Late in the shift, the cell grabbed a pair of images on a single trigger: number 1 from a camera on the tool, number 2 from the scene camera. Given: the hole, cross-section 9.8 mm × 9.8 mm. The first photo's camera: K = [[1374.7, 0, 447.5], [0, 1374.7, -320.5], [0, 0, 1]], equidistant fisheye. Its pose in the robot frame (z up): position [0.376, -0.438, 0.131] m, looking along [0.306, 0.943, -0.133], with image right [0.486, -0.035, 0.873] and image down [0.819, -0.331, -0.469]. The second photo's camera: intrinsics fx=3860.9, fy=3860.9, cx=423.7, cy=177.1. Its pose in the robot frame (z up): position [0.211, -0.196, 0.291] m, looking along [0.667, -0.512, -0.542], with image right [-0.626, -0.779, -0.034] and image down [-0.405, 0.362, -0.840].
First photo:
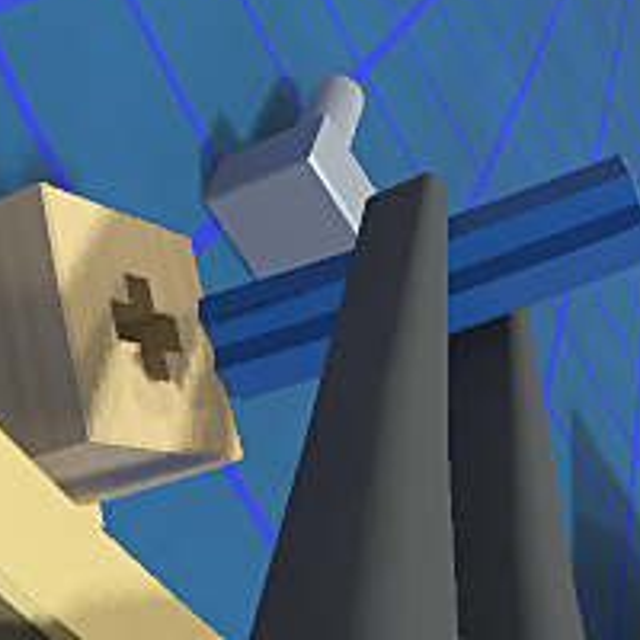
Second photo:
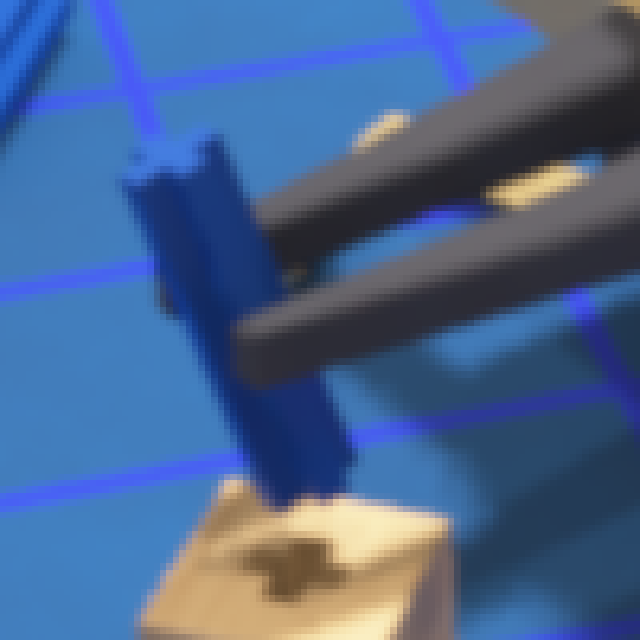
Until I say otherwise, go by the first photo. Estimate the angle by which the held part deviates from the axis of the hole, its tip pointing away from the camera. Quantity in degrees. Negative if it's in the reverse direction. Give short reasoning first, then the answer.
If it were straight, the held part would be seen about 62° from end-on
It's seen about 79° from end-on
Its back end leans 79 - 62 = 17° away from the camera, so its tip points towards the camera
=> -17
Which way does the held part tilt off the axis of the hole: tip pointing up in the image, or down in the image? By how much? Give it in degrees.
up, 4 deg
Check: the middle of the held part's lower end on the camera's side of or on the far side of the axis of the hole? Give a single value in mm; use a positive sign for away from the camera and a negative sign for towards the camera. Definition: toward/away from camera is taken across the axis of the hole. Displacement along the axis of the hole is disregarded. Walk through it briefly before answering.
The first photo: tip at (218, 350), hole at (147, 327)
The second photo: tip at (312, 485), hole at (296, 568)
Let g be the gap along the axis, d the offset away from the first photo's camera, and s the offset downward in the first photo
s ≈ 3.9 mm
In the first photo it looks 4.7 mm out along the axis: 0.86 g + 0.51 d - 0.01 s = 4.7
In the second photo it looks 2.0 mm across the axis (right is positive): -1.0 d + 0.08 s = 2.0
Solving: g = 6.5 mm, d = -1.7 mm
=> -1.7
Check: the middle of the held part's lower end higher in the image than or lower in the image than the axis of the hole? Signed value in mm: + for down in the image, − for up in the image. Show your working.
Tip at (218, 350), hole at (147, 327)
Gap along the axis ≈ 6.5 mm
Pushed straight in, it lands at (154, 373)
Its miss has a component of 45.5 px down in the image
Scale that way ≈ 11.58 px/mm
Offset = 45.5 / 11.58 = 3.9 mm
=> 3.9
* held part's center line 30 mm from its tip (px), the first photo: (562, 235)
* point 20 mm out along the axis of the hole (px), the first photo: (346, 250)
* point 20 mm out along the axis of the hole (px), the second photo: (284, 392)
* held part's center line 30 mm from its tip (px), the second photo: (195, 217)
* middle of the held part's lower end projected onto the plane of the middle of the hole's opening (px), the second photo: (316, 541)
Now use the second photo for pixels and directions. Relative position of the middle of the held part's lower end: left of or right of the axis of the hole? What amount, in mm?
right, 2.0 mm
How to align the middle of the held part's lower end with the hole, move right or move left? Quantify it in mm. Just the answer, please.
left, 2.0 mm
